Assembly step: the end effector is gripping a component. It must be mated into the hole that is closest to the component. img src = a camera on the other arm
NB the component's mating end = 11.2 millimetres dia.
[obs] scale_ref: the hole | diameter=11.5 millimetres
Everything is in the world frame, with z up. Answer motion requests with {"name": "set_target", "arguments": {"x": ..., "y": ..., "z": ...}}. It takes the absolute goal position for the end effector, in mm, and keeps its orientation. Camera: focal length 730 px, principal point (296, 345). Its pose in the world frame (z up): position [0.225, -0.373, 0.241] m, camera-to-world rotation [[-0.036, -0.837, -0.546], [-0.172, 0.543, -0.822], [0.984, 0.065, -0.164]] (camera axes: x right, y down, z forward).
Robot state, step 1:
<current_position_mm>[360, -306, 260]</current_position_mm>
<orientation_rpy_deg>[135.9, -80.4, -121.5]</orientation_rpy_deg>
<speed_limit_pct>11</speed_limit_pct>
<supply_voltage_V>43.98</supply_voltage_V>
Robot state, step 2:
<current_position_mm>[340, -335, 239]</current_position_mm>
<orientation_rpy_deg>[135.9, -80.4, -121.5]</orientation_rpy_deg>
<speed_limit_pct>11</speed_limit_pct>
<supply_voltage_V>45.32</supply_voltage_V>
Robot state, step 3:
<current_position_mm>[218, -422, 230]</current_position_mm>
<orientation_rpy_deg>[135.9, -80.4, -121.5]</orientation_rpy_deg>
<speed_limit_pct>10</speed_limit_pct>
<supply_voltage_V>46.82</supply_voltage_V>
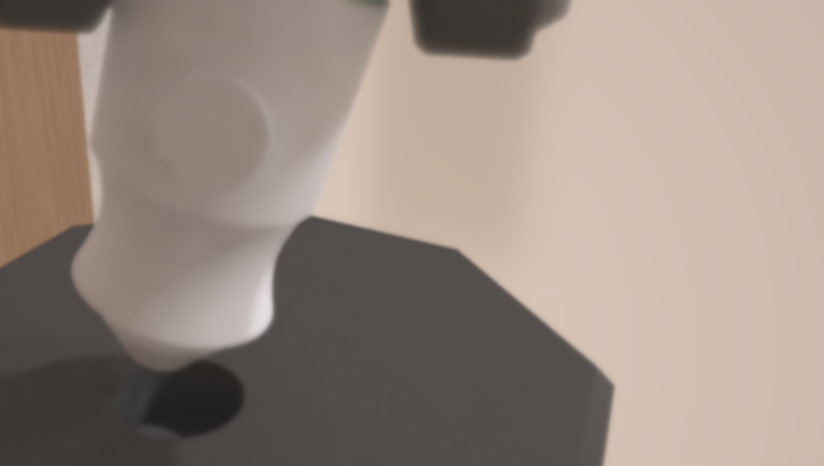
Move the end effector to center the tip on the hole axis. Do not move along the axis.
{"name": "set_target", "arguments": {"x": 218, "y": -422, "z": 232}}
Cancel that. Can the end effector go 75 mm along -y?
{"name": "set_target", "arguments": {"x": 218, "y": -497, "z": 230}}
